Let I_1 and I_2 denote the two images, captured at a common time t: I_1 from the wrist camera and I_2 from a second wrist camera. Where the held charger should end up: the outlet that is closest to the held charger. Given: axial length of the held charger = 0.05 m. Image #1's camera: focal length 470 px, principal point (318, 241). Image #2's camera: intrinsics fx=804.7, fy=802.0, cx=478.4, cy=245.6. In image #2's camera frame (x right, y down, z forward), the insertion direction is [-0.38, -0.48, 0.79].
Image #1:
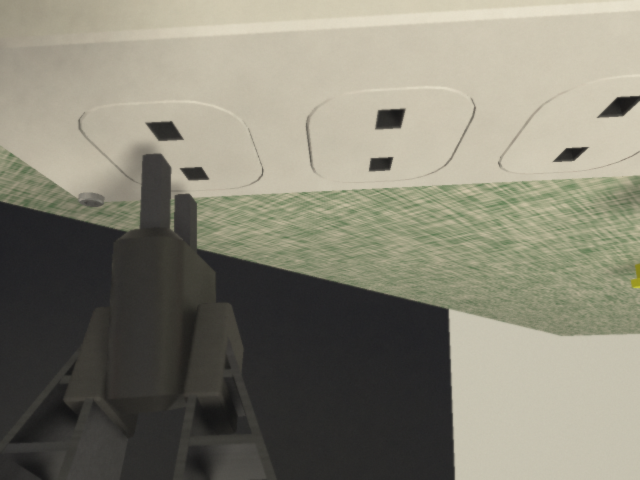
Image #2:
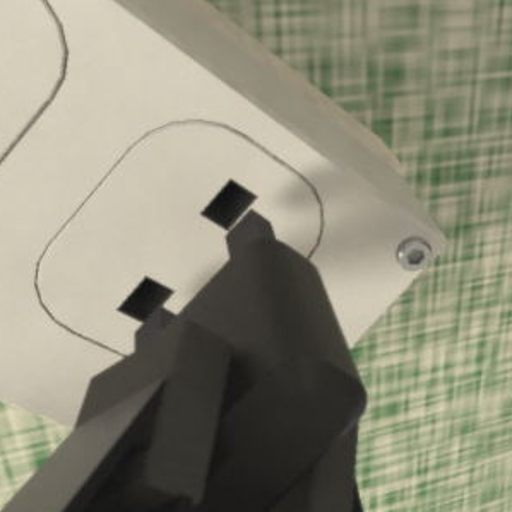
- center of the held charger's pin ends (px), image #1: (173, 180)
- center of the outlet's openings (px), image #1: (181, 154)
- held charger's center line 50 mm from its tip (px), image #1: (168, 405)
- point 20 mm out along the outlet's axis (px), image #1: (177, 235)
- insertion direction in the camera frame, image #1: [-0.04, -0.96, 0.28]
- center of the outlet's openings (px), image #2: (187, 253)
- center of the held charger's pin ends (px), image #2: (202, 275)
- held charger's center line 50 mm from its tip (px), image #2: (235, 494)
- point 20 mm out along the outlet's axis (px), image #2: (199, 318)
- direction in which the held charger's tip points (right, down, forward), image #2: [-0.35, -0.46, 0.81]
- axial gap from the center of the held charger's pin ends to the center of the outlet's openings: 0.0063 m
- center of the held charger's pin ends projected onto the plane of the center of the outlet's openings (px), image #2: (198, 256)
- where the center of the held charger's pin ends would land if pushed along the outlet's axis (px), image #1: (174, 156)
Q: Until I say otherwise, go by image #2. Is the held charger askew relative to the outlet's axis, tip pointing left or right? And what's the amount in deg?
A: right, 1°
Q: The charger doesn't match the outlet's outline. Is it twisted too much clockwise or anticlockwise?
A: clockwise
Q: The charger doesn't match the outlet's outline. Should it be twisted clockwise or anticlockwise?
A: anticlockwise
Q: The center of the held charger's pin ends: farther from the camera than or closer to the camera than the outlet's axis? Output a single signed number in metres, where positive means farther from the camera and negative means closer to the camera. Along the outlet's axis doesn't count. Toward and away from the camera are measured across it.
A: +0.0010
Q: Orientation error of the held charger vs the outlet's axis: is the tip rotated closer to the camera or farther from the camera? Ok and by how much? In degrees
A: farther, 1°
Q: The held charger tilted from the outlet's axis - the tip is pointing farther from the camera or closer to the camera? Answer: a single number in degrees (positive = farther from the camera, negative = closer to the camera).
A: +1
